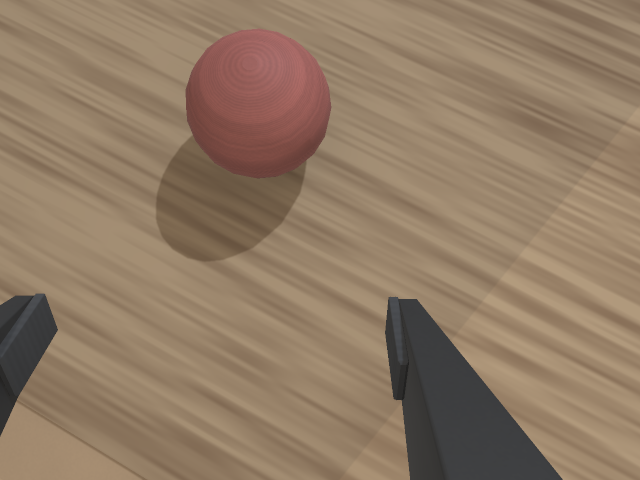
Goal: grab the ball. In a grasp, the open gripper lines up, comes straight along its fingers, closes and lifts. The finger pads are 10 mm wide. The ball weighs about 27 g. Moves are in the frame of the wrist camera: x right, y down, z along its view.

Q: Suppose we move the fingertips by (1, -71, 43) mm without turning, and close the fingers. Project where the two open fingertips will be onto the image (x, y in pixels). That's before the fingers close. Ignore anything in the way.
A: (134, 32) and (371, 34)

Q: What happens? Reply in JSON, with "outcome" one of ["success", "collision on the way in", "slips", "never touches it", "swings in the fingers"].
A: {"outcome": "slips"}
